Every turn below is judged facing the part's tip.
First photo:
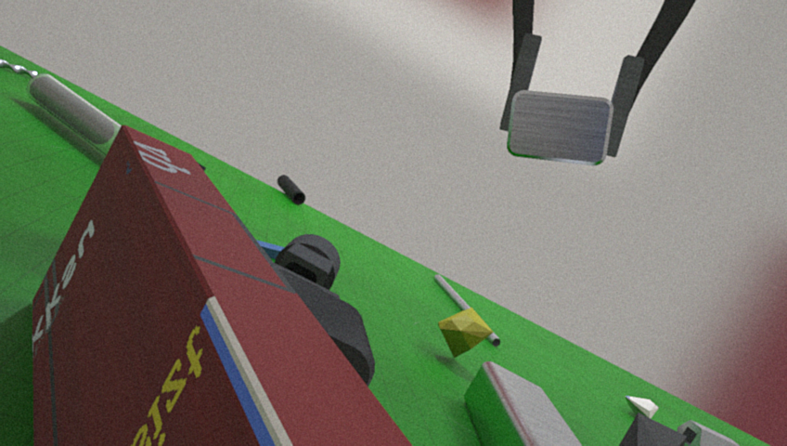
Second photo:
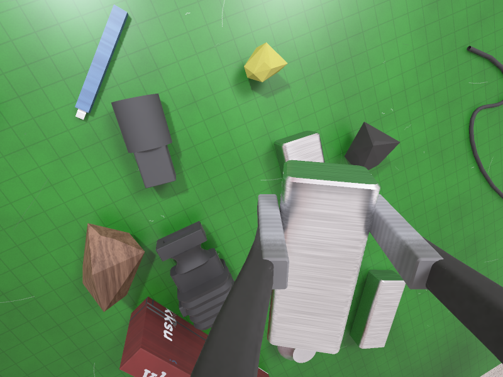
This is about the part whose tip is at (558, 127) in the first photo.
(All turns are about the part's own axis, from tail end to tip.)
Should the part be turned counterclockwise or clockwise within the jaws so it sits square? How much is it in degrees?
Clockwise, 7 degrees
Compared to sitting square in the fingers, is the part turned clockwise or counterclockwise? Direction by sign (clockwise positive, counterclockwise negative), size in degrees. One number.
-7
